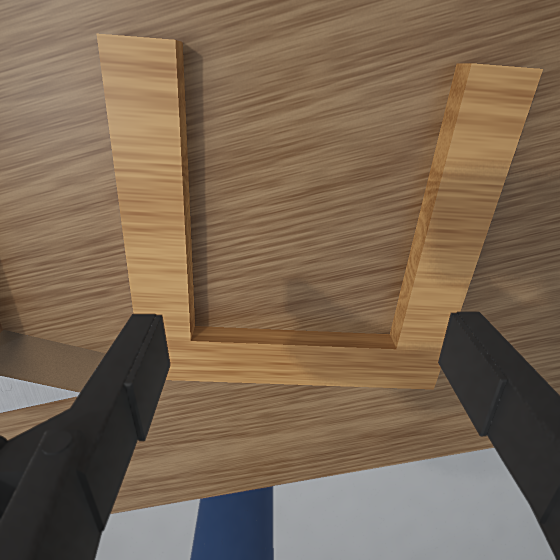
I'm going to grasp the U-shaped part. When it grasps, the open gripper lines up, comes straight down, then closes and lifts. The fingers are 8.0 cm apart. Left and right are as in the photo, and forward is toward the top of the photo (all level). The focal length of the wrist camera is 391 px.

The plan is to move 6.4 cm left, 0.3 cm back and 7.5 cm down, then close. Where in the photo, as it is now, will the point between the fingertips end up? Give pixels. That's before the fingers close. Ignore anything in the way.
(153, 247)

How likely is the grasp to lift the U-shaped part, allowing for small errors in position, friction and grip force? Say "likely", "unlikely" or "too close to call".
likely
